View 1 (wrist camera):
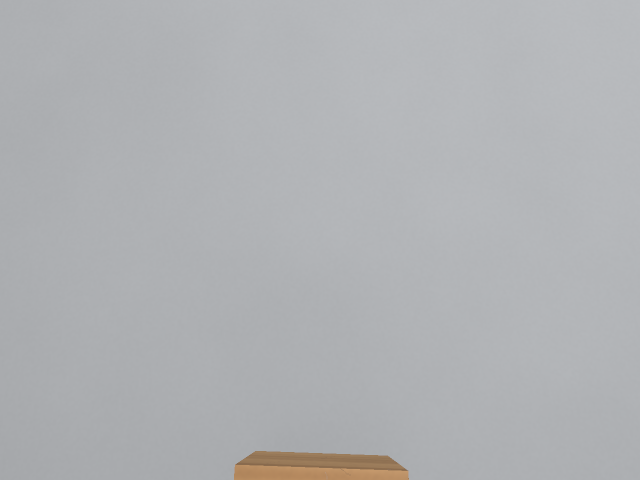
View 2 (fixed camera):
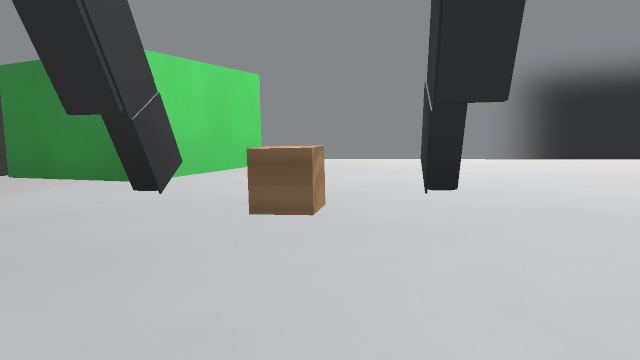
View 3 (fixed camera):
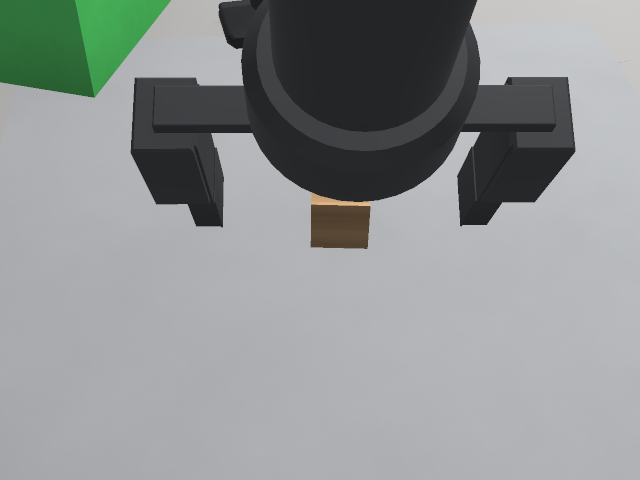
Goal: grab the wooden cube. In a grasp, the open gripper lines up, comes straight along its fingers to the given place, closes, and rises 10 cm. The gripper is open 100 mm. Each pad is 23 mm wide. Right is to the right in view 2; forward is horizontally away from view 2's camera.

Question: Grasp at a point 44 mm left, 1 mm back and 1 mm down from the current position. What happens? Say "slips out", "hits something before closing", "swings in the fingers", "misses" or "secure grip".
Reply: hits something before closing
